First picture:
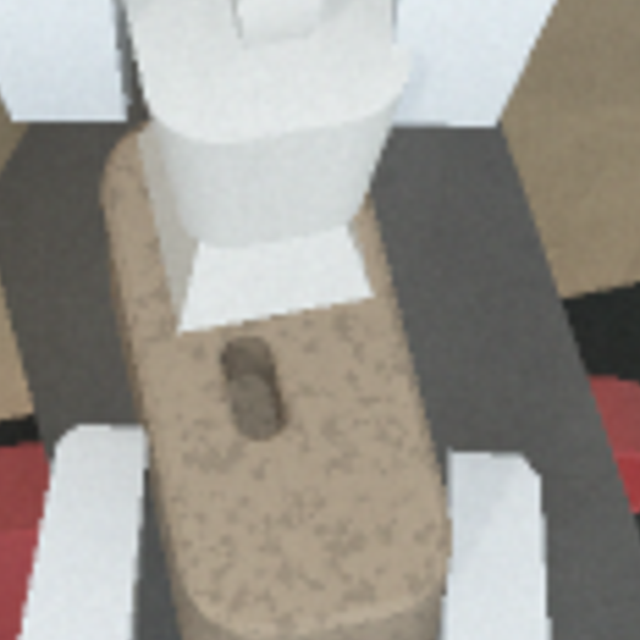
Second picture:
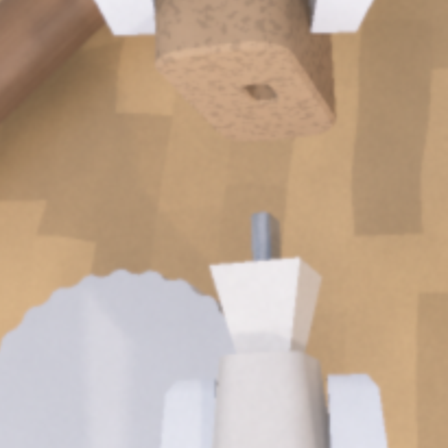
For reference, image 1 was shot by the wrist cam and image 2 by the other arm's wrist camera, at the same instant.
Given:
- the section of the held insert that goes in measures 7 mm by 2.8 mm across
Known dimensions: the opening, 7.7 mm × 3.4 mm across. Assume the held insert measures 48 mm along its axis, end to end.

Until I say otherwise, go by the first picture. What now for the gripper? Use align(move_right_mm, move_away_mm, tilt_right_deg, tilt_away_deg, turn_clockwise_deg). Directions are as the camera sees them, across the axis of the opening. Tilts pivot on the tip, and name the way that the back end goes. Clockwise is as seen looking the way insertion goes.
align(0.0, 0.0, 0, 0, 0)
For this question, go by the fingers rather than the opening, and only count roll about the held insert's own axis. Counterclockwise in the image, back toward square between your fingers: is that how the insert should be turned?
No
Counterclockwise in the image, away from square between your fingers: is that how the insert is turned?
Yes
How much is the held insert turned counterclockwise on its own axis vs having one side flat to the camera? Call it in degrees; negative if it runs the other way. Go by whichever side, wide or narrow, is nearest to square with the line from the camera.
+12
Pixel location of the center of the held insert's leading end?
(253, 269)
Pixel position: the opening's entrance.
(253, 383)
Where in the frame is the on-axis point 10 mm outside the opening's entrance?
(253, 320)
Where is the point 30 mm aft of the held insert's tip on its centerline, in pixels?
(254, 19)
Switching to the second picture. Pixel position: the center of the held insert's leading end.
(265, 218)
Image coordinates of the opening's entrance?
(260, 94)
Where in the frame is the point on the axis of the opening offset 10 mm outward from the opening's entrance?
(263, 163)
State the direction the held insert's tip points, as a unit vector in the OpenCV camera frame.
[-0.03, -0.93, 0.35]
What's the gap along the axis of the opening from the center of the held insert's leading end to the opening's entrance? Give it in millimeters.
17.5 mm
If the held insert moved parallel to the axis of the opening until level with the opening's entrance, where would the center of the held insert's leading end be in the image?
(260, 94)
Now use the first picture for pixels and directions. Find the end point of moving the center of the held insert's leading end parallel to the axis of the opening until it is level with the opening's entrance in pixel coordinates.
(253, 383)
